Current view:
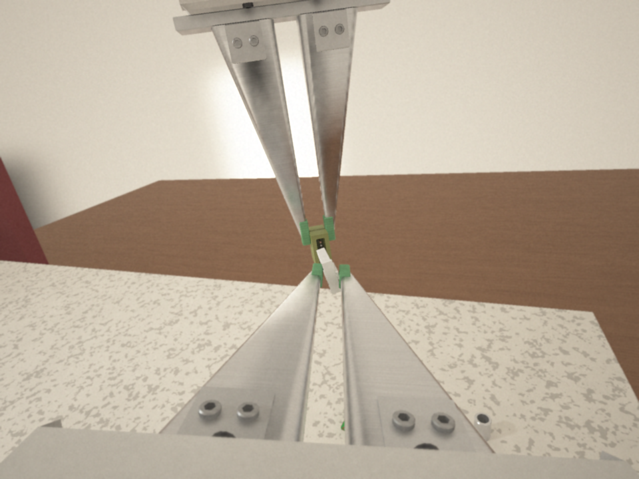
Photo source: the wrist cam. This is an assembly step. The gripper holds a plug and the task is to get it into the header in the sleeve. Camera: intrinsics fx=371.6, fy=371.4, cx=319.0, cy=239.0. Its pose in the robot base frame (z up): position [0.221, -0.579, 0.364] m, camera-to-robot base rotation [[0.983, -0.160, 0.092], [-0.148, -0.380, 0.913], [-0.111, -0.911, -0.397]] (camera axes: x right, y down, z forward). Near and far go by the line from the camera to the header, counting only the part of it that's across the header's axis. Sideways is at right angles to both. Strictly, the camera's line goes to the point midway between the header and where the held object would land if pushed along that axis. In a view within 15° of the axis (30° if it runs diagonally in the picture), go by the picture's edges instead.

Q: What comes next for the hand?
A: Twist the plug 9 degrees clockwise, as seen from its tail end. Shift the plug 1.3 mm to the right and 1.0 mm further from the camera. Then push it straight in.
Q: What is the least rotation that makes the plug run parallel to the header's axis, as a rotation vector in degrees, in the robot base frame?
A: [0, 0, 0]
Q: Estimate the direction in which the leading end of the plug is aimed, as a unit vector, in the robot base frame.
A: [0.00, 0.99, -0.13]
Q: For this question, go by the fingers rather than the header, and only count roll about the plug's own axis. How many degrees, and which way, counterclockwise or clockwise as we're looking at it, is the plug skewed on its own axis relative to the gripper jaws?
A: 19 degrees counterclockwise
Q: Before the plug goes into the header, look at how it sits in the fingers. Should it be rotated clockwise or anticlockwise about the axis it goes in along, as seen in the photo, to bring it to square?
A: It should be rotated clockwise.
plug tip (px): (324, 261)
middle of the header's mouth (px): (322, 251)
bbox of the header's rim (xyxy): [315, 237, 328, 264]
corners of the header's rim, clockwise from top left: (315, 239), (324, 237), (328, 262), (319, 264)
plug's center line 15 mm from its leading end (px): (328, 271)
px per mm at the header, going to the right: 1.7
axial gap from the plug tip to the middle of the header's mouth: 20.0 mm
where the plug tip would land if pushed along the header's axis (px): (319, 250)
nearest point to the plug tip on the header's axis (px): (327, 262)
